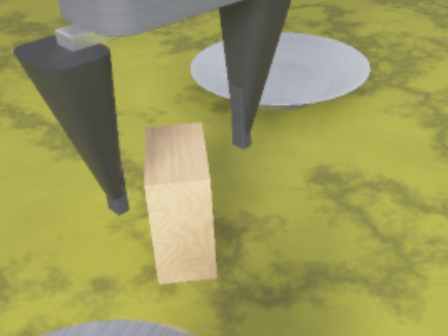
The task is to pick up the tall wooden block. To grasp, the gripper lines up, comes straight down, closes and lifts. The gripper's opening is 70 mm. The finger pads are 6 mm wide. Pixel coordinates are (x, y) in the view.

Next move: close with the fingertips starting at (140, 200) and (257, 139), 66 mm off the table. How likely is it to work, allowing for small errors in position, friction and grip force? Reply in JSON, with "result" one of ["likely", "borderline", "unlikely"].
{"result": "unlikely"}
